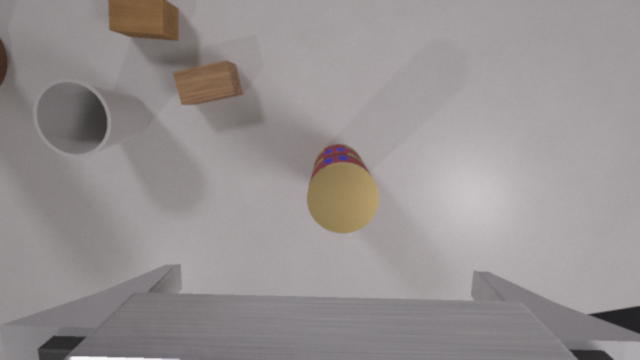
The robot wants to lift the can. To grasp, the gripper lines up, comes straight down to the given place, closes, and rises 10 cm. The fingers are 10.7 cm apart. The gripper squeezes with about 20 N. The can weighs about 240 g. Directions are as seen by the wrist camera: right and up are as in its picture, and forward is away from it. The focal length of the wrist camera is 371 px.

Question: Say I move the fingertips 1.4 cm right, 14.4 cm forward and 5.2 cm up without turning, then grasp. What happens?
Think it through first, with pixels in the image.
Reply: Open fingertips: [270, 158] and [412, 161]
Their height above the table: 11.9 cm
Way in: clear.
The fingers overlap it by 1.5 cm from their tips.
They meet a corner or a slope.
That's too steep for friction to hold.
Answer: It slips out as the fingers close.
